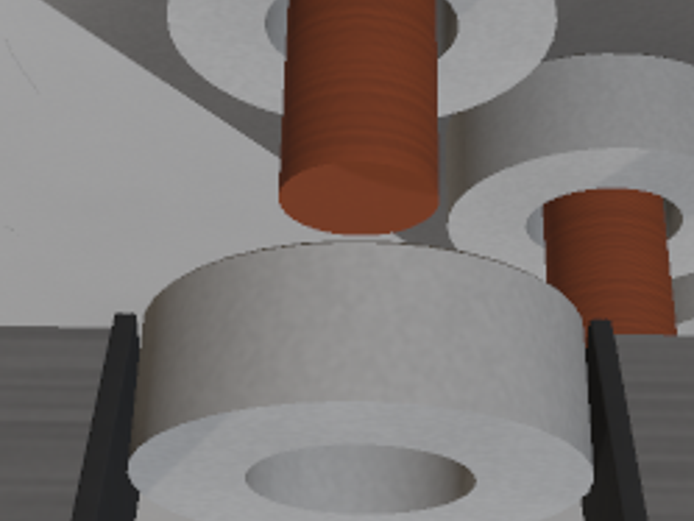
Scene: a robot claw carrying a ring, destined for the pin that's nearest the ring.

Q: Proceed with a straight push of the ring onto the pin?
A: Yes. It's lined up and straight, so slide it straight on.
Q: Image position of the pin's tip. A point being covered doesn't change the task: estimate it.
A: (358, 200)
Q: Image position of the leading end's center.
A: (363, 334)
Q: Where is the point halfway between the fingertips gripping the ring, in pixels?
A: (362, 378)
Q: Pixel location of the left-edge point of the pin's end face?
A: (278, 199)
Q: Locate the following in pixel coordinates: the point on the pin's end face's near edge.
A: (359, 161)
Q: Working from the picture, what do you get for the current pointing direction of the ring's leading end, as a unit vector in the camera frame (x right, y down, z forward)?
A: [0.01, -0.83, 0.55]
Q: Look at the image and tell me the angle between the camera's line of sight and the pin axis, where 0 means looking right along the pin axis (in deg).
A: 63
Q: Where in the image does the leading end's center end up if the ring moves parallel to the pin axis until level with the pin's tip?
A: (365, 204)
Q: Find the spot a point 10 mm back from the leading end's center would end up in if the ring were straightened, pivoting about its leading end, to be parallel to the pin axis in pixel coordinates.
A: (361, 465)
